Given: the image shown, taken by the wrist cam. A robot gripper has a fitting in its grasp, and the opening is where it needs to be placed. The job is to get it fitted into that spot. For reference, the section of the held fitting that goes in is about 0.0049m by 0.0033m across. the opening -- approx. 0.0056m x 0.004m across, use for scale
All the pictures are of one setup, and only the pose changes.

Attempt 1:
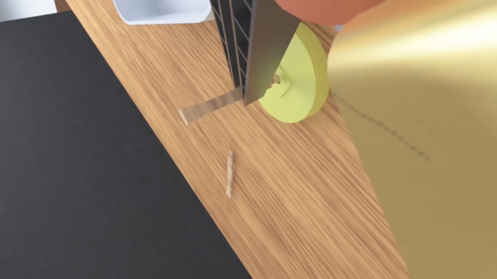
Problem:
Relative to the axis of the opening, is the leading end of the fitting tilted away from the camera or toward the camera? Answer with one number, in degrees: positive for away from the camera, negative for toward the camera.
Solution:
4

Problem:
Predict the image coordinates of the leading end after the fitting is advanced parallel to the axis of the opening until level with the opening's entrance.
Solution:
x=279, y=76

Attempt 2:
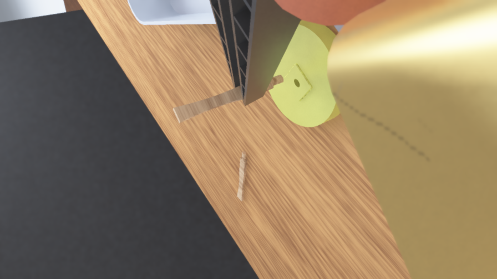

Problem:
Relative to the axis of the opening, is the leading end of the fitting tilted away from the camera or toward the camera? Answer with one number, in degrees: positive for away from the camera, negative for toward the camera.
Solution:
-5

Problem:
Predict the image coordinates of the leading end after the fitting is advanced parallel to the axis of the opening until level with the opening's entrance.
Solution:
x=291, y=74

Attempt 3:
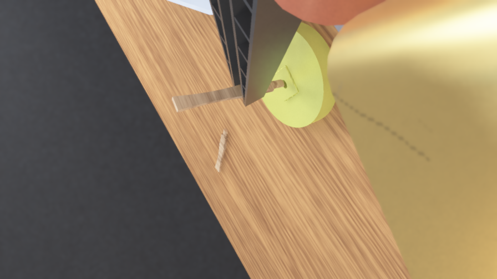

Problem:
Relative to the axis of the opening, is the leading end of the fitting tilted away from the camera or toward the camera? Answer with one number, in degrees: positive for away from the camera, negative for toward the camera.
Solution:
-1

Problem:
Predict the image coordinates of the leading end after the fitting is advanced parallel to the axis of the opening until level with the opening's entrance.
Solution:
x=285, y=81

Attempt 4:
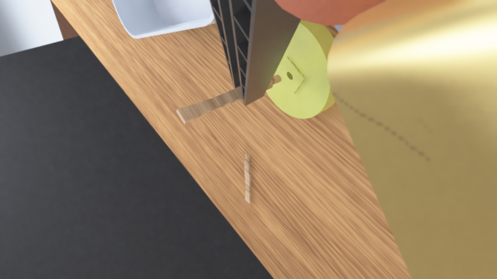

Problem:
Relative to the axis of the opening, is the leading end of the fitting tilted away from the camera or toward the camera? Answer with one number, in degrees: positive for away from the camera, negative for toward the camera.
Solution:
1

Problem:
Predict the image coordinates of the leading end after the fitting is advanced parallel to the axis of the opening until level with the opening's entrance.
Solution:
x=287, y=74

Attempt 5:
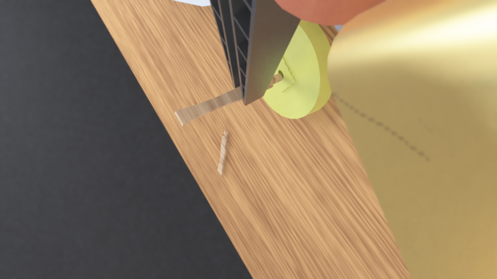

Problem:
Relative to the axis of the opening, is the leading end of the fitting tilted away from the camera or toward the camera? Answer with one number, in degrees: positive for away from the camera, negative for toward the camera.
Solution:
-2

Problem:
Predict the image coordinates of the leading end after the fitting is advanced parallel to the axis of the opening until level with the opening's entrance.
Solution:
x=281, y=76

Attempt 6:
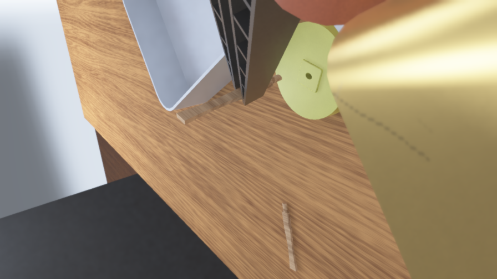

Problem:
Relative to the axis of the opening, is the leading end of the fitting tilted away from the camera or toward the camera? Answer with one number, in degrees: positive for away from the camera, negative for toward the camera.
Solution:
-3

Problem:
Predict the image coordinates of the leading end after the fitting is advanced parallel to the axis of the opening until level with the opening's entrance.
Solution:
x=310, y=70

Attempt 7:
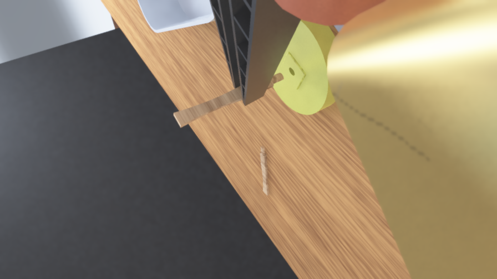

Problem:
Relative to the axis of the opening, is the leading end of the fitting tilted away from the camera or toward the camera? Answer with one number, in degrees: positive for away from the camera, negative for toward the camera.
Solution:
0

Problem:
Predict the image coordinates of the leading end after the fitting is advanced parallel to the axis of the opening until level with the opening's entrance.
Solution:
x=291, y=71

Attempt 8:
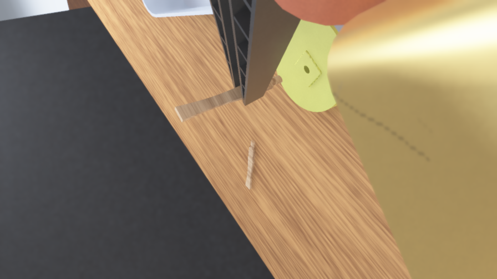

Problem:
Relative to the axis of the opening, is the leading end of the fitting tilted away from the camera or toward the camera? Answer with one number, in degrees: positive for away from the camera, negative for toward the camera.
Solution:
0

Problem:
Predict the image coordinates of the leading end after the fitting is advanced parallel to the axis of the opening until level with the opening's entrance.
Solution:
x=306, y=69
